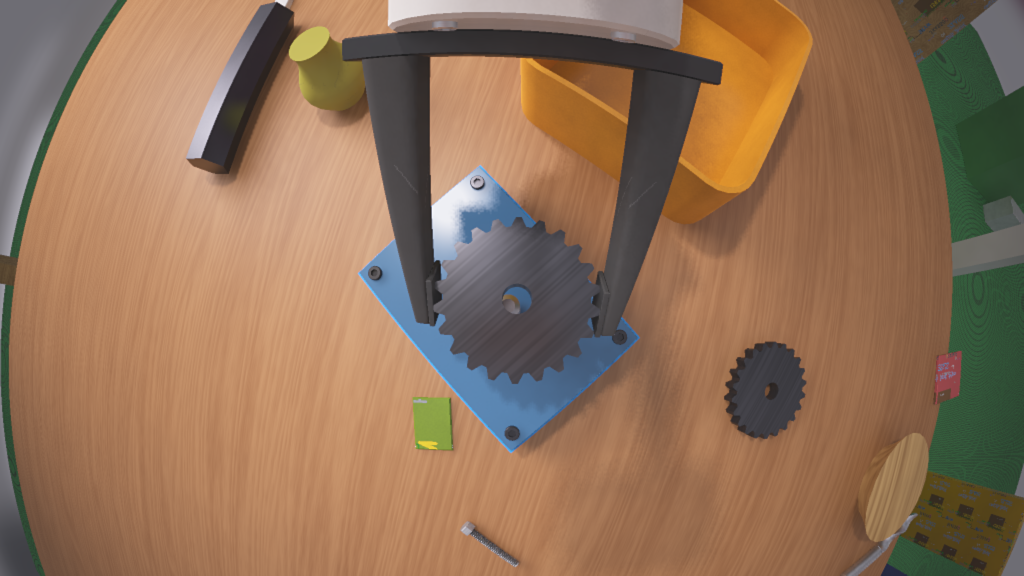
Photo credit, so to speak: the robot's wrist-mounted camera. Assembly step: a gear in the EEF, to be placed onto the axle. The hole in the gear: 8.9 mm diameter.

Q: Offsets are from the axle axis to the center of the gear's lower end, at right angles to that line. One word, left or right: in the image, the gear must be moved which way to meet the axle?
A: left
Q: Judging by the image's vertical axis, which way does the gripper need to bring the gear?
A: Down
